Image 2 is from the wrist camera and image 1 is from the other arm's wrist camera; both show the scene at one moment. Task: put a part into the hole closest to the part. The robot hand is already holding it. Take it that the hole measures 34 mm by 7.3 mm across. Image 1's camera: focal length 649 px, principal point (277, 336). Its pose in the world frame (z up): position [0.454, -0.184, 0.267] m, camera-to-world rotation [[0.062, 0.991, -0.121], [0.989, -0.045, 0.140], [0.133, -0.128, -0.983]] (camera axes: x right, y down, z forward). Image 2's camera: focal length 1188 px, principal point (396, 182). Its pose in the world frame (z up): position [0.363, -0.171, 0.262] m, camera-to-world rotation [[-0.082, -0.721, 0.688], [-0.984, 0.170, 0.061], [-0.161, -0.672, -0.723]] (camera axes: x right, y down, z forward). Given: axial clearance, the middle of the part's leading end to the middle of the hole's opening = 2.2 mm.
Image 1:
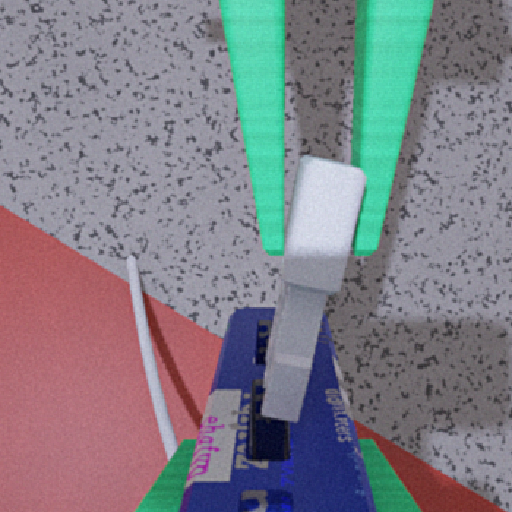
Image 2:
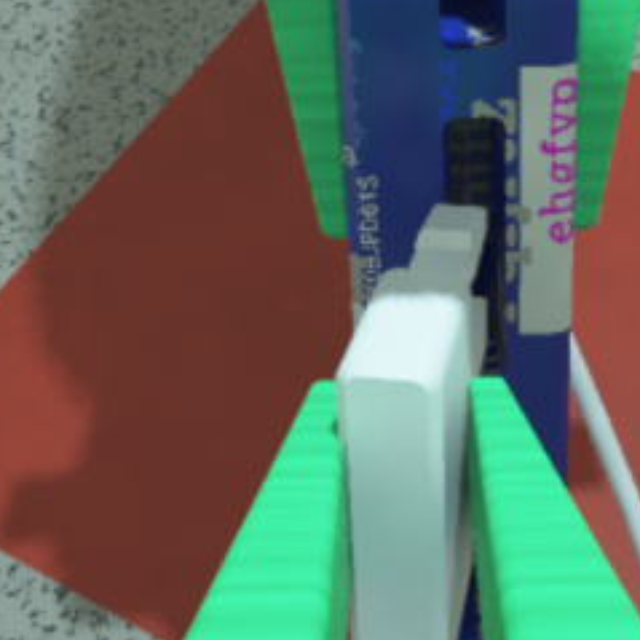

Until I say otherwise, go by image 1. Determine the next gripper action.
Swing the part's rear end 12° to the left, pivoting on its leading end. Move the part 2 mm to the left and 8 mm toward the viewer. Then push it straight in.
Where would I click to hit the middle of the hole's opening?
(268, 414)
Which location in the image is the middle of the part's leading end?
(279, 386)
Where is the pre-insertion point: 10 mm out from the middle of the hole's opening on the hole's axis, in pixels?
(268, 361)
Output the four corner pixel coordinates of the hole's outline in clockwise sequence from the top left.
(251, 378), (288, 378), (291, 461), (243, 461)
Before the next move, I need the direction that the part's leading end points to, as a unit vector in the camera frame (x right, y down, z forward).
[-0.20, 0.94, 0.28]
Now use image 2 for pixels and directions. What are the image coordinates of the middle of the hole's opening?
(475, 252)
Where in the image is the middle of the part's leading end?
(460, 318)
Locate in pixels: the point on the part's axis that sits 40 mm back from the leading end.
(395, 536)
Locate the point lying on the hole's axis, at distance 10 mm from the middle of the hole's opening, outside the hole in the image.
(481, 290)
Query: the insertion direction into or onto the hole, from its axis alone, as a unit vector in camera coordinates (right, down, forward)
[-0.01, -0.37, 0.93]
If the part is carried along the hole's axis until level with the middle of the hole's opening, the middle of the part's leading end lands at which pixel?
(459, 310)
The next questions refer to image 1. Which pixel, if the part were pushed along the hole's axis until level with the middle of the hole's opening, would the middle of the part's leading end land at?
(279, 397)
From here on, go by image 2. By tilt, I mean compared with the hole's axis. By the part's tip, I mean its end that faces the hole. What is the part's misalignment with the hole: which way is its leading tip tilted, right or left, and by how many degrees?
Right, 12 degrees
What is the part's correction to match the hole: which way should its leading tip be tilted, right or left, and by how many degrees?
Left, 12 degrees
